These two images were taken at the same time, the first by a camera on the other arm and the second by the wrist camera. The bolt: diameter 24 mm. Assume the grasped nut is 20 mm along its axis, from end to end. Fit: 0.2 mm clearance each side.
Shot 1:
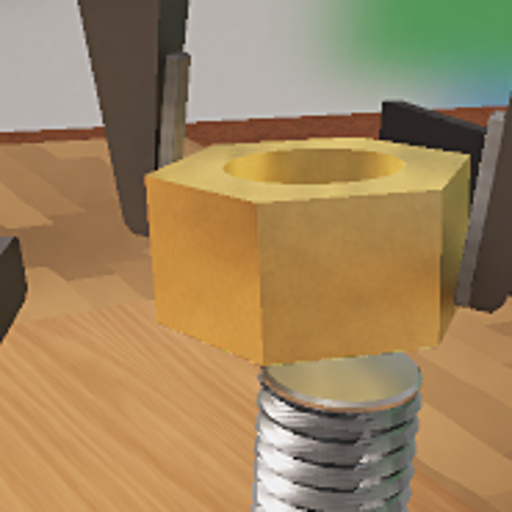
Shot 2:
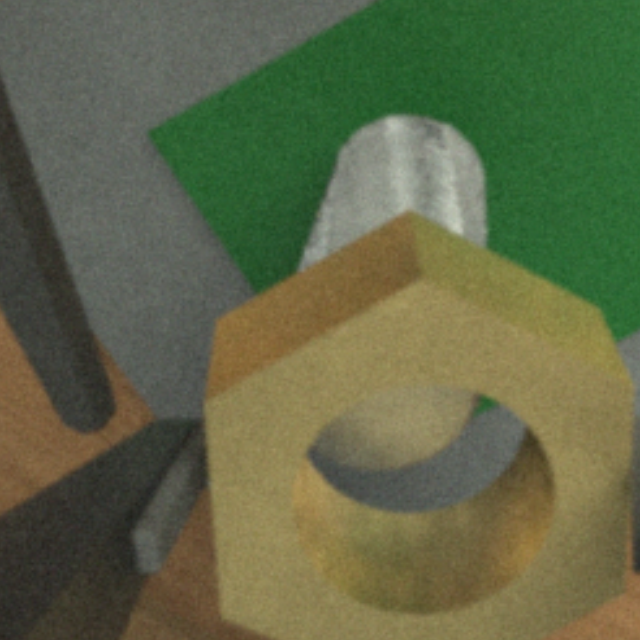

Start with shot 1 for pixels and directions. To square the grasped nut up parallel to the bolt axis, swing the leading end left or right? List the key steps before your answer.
Leading end at [317, 308]
20 mm back along its center line: [314, 167]
If it were straight, that would be at [328, 169]
The difference has a component of 14.2 px left
At about 7.52 px/mm, that's 14.2 / 7.52 = 1.9 mm
Its back end leans asin(1.9 / 20) = 5° that way, so its leading end points right
=> left
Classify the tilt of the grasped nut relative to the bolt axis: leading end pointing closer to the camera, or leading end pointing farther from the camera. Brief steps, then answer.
If it were straight, the grasped nut would be seen about 68° from end-on
It's seen about 70° from end-on
Its back end leans 70 - 68 = 2° farther from the camera, so its leading end points closer to the camera
=> closer
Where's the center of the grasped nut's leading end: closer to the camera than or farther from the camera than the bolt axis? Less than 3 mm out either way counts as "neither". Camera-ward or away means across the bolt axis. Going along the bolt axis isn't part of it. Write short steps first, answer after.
Shot 1: leading end at [317, 308], bolt at [342, 365]
Shot 2: leading end at [413, 411], bolt at [376, 378]
Let g be the gap along the axis, d the offset away from shot 1's camera, and s the offset to the right in shot 1
s ≈ -4.1 mm
In shot 1 it looks 7.7 mm out along the axis: 0.9 g + 0.43 d + 0.01 s = 7.7
In shot 2 it looks 2.7 mm out along the axis: 0.39 g + 0.83 d + 0.39 s = 2.7
Solving: g = 7.9 mm, d = 1.5 mm
=> neither
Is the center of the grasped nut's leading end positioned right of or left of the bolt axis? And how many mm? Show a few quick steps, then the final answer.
Leading end at [317, 308], bolt at [342, 365]
Gap along the axis ≈ 7.9 mm
Pushed straight on, it lands at [313, 359]
Its miss has a component of 28.8 px left
Scale that way ≈ 7.04 px/mm
Offset = 28.8 / 7.04 = 4.1 mm
=> left, 4.1 mm
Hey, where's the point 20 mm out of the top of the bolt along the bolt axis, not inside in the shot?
[353, 231]
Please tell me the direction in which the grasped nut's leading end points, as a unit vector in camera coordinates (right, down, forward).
[0.01, 0.95, 0.32]
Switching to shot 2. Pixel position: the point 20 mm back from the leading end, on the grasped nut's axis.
[425, 501]
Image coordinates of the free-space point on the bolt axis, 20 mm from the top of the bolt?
[362, 458]
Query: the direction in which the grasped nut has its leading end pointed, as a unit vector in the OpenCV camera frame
[-0.16, -0.41, 0.90]
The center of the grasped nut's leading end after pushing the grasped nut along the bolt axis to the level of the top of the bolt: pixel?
[416, 382]
